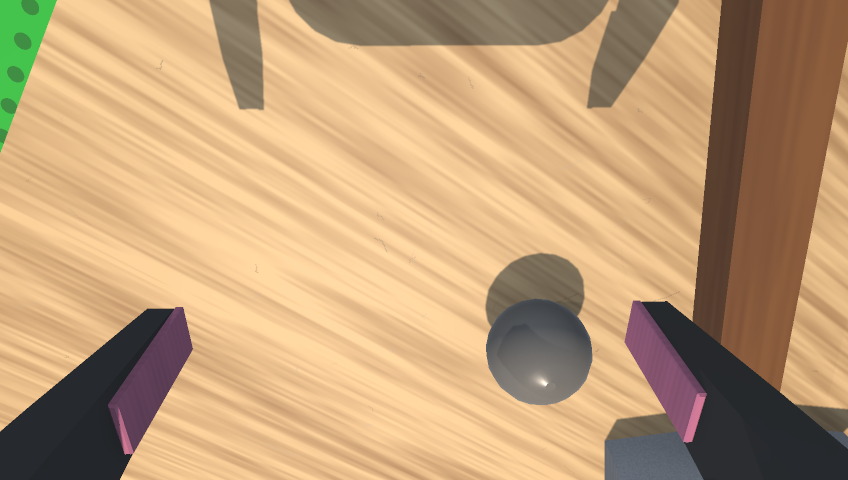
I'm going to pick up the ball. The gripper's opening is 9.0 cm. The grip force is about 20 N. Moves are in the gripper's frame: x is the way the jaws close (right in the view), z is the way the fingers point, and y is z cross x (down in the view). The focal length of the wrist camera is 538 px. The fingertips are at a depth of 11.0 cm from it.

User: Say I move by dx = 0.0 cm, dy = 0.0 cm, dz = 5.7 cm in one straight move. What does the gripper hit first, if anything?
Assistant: Nothing

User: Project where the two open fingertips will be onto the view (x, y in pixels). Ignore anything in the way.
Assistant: [258, 214] and [558, 211]

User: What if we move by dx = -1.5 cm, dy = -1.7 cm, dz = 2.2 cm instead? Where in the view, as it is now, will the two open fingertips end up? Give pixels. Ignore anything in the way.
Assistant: [142, 207] and [540, 203]

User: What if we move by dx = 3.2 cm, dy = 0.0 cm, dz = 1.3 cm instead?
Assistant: [351, 293] and [743, 287]

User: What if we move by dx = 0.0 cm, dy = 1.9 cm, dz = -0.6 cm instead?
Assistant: [196, 419] and [622, 410]

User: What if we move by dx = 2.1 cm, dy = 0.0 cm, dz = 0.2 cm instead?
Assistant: [294, 321] and [723, 314]

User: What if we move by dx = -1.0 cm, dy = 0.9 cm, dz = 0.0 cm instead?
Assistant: [149, 362] and [575, 355]

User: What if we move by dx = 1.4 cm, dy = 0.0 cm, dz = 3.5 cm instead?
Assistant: [290, 247] and [629, 243]

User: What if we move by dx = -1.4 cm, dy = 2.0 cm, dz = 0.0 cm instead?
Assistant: [142, 404] and [550, 397]
